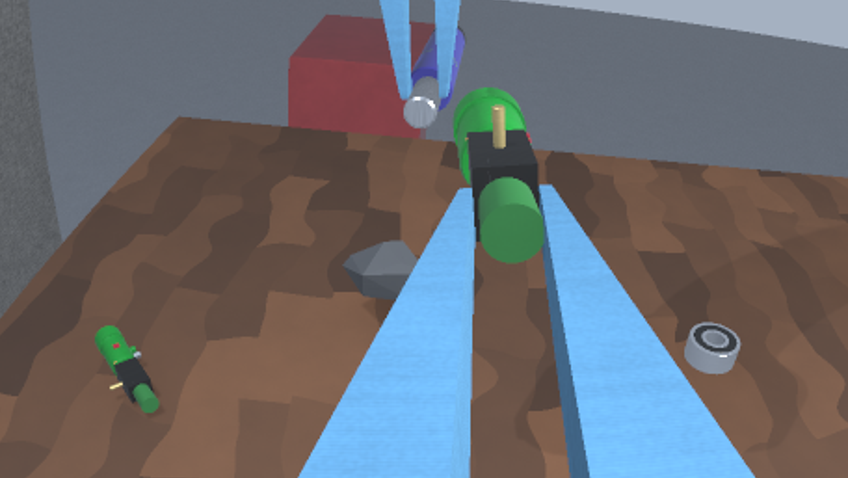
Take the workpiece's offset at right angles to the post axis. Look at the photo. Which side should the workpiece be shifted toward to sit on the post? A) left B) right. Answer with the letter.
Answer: A
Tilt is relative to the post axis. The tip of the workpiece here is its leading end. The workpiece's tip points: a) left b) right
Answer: a
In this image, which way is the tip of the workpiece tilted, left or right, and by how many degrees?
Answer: Left, 4 degrees
